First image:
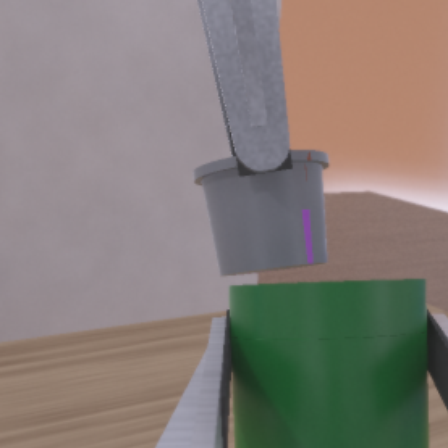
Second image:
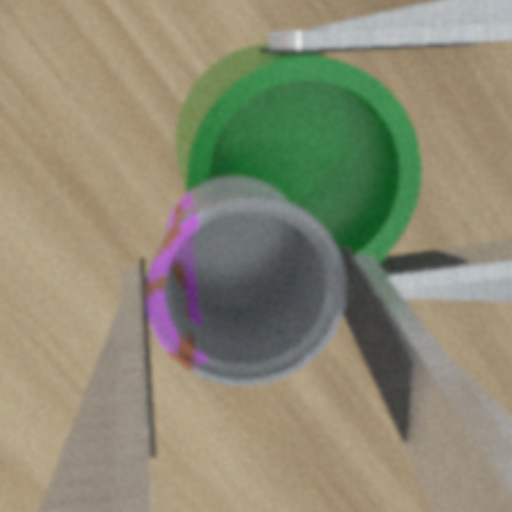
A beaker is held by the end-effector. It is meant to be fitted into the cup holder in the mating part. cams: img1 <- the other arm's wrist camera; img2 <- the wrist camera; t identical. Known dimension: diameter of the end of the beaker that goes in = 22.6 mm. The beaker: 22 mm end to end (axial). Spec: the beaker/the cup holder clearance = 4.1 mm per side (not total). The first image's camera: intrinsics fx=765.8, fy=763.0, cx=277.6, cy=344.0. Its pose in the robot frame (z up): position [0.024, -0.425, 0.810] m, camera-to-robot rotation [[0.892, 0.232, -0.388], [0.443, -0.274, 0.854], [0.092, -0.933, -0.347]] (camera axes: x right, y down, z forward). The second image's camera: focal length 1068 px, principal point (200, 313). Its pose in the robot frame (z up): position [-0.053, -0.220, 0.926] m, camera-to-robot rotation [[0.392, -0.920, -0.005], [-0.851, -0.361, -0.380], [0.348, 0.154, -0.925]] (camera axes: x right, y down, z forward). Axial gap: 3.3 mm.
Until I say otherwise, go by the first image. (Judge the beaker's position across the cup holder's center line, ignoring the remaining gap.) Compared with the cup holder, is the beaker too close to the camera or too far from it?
Too far
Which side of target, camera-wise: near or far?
Far.
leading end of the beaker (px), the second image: (232, 245)
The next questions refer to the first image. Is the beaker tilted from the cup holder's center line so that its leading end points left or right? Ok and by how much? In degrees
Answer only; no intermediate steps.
5 deg right
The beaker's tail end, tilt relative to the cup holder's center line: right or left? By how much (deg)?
5 deg left
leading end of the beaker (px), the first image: (273, 269)
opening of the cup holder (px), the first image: (326, 282)
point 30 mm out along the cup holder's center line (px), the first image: (321, 125)
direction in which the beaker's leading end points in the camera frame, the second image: [-0.07, -0.38, 0.92]
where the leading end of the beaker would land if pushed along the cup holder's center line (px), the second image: (230, 241)
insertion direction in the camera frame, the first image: [0.03, 1.00, 0.07]
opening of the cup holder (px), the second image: (305, 178)
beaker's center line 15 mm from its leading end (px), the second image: (242, 278)
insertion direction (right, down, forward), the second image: [-0.07, -0.29, 0.95]
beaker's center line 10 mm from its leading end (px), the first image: (267, 221)
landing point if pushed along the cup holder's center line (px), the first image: (274, 285)
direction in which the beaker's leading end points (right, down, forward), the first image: [0.12, 0.99, 0.07]
